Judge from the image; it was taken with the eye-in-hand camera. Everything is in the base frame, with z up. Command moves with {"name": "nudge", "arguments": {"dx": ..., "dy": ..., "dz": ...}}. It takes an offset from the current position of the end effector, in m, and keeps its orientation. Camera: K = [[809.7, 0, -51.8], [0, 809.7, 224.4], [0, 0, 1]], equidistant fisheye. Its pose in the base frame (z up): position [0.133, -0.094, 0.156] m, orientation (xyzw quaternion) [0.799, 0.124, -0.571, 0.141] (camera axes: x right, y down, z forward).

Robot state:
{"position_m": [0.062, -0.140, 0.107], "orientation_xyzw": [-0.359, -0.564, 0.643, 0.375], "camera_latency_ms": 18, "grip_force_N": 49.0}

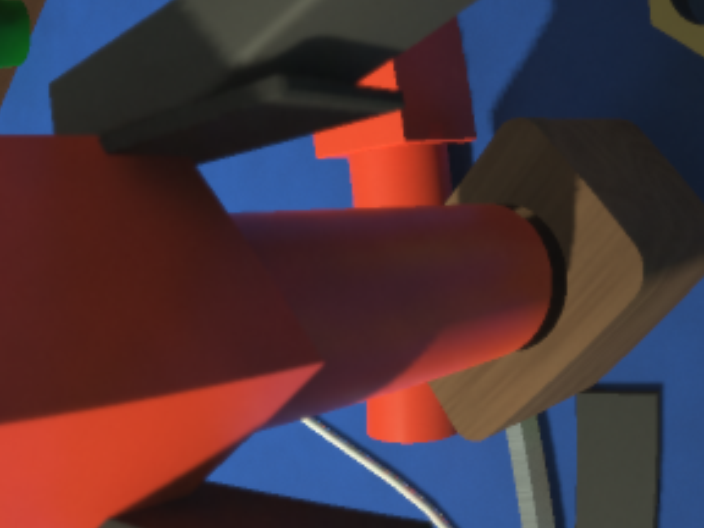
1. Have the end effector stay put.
{"name": "nudge", "arguments": {"dx": 0.000, "dy": 0.000, "dz": 0.000}}
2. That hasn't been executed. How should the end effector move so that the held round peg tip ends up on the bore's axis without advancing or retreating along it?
{"name": "nudge", "arguments": {"dx": -0.001, "dy": -0.001, "dz": 0.000}}
